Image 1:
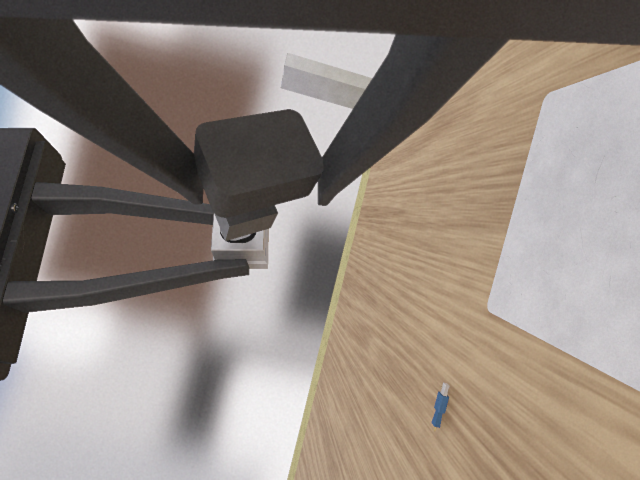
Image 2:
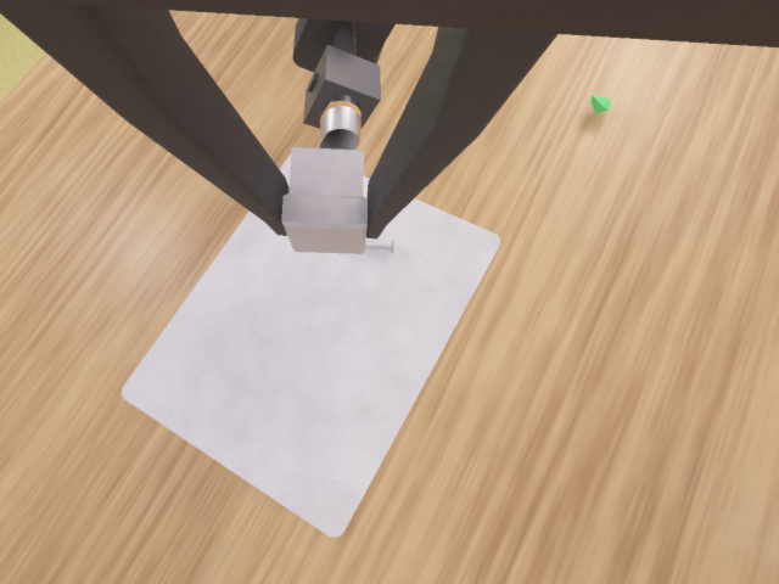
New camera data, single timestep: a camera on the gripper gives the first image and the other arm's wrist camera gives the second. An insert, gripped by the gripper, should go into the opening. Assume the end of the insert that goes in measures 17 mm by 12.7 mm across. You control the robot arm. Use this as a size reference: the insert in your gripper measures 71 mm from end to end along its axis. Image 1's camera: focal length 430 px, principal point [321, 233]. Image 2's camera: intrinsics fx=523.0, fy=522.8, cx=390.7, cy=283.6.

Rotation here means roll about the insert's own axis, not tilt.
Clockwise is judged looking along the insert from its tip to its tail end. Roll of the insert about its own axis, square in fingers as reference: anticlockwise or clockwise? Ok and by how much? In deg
23.3° clockwise

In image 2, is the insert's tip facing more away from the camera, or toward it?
Toward
